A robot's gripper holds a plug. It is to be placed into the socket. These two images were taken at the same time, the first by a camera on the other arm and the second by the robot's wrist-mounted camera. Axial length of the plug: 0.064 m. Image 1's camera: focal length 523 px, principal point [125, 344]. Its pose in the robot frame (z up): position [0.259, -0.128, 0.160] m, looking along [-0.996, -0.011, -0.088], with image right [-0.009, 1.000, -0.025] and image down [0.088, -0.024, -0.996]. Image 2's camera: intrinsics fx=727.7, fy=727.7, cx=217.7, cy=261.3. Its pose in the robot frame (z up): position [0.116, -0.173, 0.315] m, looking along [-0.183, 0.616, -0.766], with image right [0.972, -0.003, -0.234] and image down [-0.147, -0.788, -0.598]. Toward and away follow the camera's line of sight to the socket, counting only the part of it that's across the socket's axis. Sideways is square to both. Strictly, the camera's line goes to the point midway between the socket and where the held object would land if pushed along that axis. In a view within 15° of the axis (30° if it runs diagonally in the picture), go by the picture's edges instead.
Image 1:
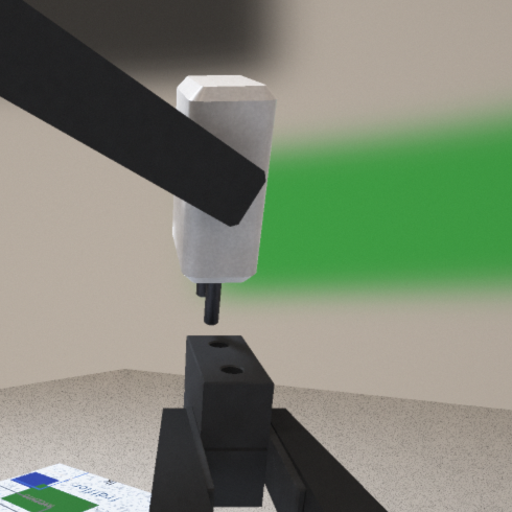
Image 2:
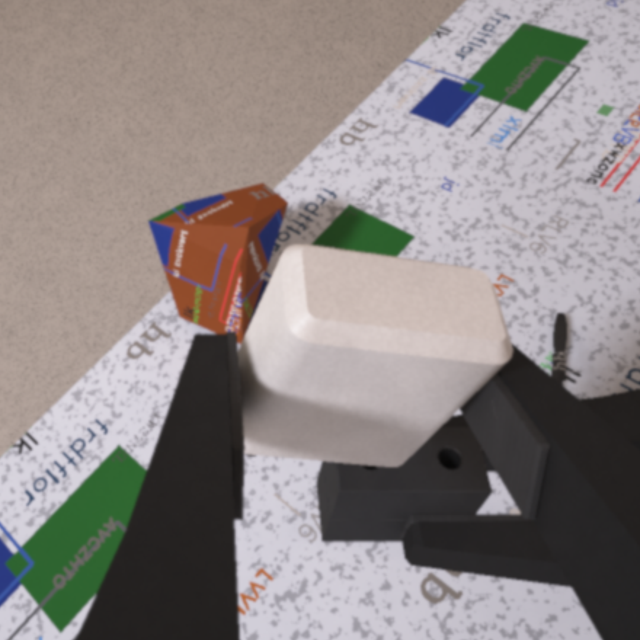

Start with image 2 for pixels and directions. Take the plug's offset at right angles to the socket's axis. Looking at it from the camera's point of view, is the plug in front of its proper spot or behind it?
front
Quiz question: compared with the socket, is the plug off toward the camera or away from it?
Toward it
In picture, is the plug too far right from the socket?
No
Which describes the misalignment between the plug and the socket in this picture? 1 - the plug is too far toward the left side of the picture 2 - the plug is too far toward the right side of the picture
1
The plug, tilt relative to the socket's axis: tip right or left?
left
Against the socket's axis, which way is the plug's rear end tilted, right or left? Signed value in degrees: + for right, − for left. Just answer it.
11
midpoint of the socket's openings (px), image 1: [225, 355]
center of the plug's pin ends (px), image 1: [206, 308]
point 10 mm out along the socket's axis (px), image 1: [227, 319]
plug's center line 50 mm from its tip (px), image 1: [218, 138]
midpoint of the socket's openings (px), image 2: [410, 458]
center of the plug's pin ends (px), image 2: [290, 452]
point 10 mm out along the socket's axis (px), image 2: [419, 439]
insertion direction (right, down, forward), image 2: [-0.01, 0.64, 0.77]
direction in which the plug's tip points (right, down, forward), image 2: [-0.21, 0.61, 0.76]
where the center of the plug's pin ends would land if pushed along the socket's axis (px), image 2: [288, 461]
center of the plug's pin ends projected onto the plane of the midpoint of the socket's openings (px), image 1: [205, 324]
